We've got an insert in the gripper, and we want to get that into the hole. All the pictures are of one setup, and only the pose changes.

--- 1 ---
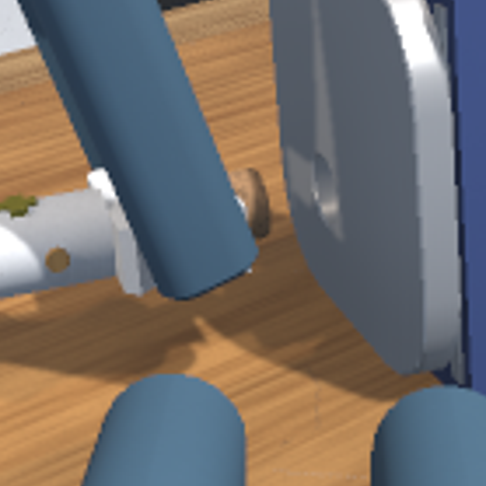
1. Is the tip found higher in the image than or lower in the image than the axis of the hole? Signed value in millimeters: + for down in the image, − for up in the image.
0
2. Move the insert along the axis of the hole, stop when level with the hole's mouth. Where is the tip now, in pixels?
[324, 190]

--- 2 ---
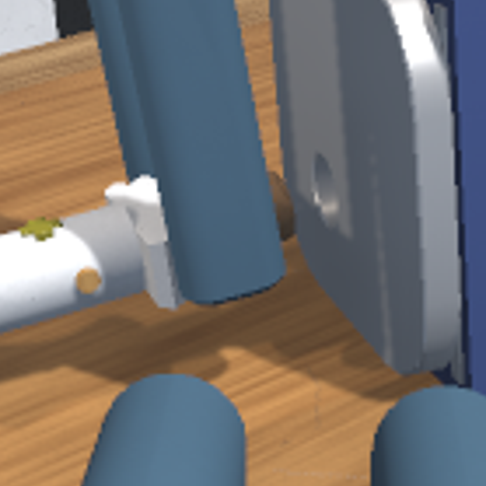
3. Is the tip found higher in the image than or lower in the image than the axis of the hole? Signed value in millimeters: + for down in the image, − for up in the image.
1
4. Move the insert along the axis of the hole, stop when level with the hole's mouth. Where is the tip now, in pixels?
[328, 195]

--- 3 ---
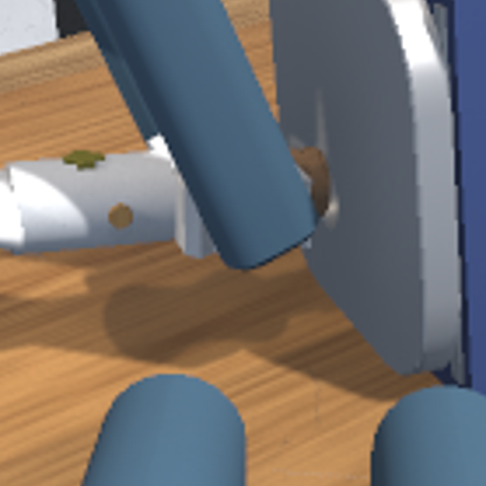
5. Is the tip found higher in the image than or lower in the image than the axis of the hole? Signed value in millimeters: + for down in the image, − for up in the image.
-2
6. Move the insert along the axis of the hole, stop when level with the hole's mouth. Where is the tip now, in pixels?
[323, 181]

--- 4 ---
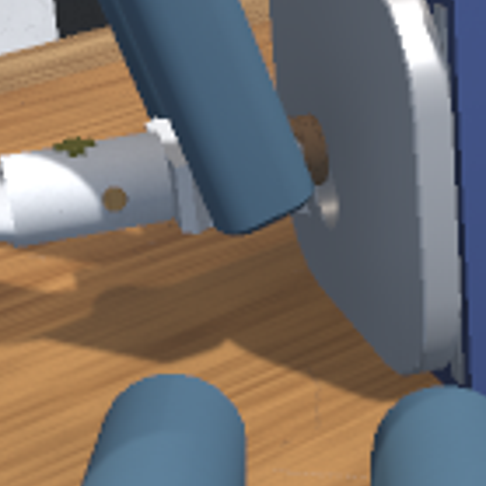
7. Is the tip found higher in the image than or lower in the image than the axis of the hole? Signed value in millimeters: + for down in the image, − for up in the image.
-7
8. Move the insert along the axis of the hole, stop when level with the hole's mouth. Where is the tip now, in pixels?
[322, 148]

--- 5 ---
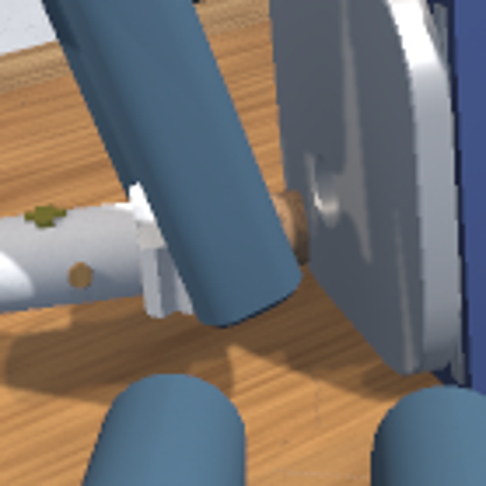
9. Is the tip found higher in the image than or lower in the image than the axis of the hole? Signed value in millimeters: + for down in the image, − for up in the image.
5
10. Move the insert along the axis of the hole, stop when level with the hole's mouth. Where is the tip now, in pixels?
[352, 217]

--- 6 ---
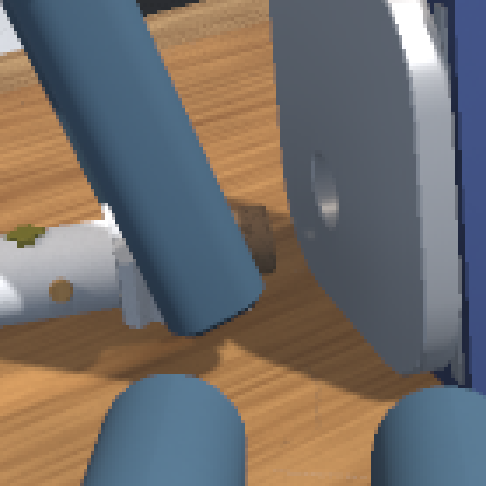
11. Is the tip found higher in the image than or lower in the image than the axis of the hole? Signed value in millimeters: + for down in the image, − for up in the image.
6
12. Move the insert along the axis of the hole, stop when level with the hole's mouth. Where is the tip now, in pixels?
[324, 227]
